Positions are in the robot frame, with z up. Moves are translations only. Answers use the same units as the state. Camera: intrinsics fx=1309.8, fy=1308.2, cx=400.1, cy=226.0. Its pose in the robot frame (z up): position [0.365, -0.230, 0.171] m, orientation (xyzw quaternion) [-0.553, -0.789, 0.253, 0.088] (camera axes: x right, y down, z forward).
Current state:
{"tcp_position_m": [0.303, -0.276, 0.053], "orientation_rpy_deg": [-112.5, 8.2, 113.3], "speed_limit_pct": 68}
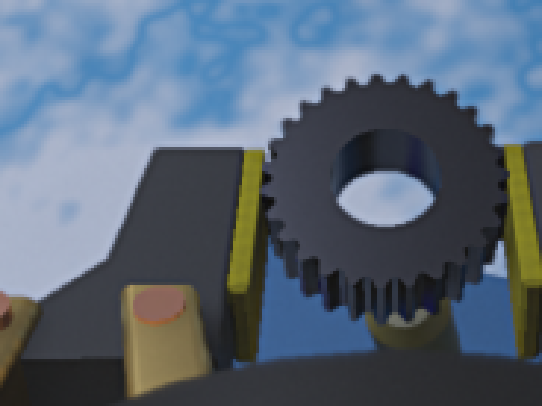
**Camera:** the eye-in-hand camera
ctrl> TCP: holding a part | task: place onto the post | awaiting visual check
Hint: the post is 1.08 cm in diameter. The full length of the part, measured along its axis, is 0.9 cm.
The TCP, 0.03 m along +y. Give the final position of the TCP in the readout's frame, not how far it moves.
[0.303, -0.246, 0.053]
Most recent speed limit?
68%
